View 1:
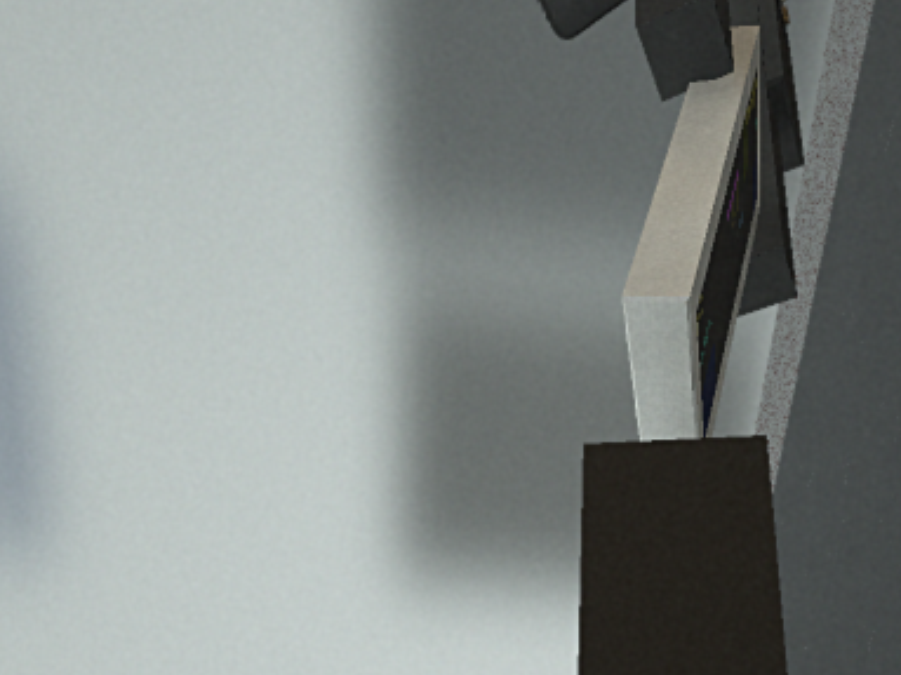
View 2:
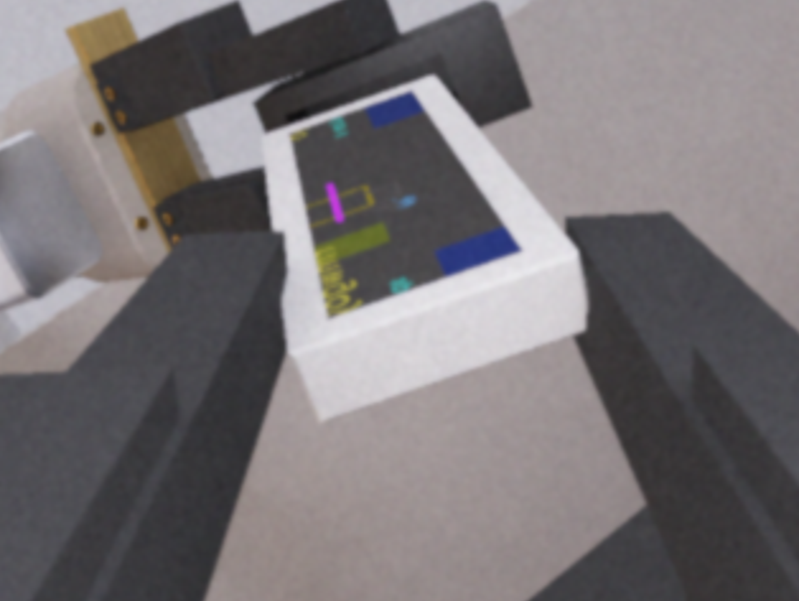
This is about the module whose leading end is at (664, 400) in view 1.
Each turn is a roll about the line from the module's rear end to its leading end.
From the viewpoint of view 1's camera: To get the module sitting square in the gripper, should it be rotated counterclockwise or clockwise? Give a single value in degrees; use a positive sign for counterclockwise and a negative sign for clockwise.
14.3
